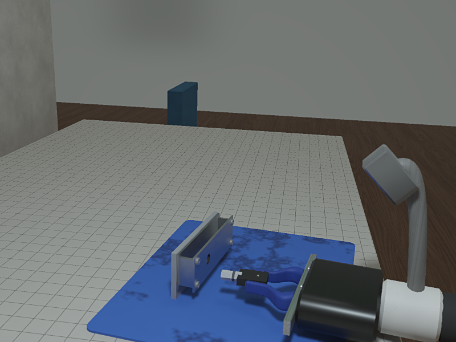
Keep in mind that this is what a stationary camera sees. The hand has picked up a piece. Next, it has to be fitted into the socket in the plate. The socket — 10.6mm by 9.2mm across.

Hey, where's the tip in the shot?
[221, 274]
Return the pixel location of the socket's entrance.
[208, 259]
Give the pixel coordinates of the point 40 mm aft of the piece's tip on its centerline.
[265, 280]
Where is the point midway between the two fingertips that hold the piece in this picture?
[249, 279]
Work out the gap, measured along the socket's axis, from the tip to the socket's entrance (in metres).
0.0198 m
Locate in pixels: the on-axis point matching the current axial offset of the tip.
[227, 262]
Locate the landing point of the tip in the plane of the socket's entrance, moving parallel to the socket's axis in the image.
[201, 270]
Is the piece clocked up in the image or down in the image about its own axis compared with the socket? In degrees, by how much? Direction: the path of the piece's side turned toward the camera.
Unclear from this view: somewhere between 24° up and 22° down. I'd look again from closer, or from another side.
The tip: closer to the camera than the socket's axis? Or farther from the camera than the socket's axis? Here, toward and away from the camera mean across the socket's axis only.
Closer
